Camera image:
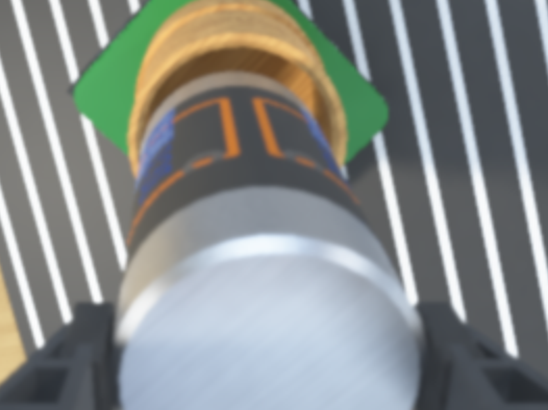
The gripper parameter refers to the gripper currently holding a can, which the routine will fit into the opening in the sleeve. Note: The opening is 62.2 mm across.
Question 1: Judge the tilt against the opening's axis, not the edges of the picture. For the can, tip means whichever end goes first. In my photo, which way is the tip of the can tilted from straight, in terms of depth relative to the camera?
Toward the camera

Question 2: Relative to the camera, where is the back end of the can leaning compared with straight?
Away from the camera

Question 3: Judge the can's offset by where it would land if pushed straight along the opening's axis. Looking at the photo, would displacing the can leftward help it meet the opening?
No

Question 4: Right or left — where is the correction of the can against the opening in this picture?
Right

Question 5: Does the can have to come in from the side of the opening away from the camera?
Yes
